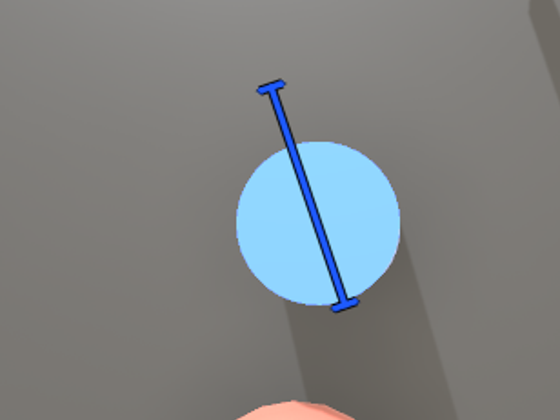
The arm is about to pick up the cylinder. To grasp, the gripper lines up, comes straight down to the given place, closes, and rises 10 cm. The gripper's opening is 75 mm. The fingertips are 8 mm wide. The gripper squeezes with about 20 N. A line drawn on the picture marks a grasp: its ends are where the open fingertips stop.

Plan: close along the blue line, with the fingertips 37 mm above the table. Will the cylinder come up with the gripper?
Yes
